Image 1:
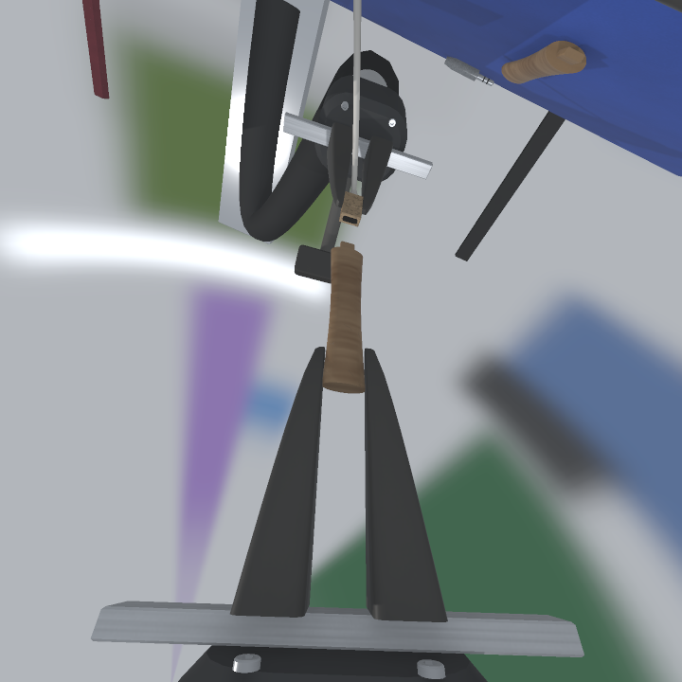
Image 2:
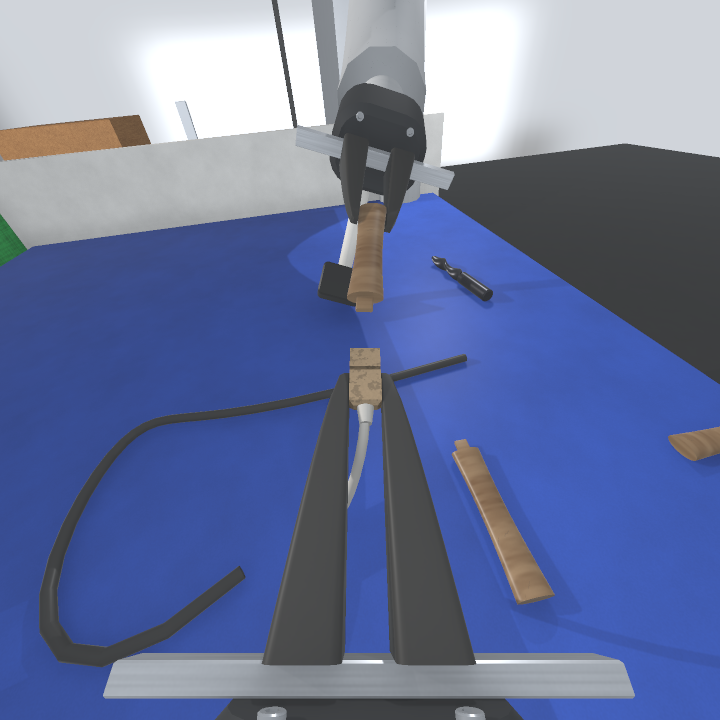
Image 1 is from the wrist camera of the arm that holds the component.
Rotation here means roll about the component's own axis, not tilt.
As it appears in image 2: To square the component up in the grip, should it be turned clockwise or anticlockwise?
Clockwise

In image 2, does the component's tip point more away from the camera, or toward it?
Toward
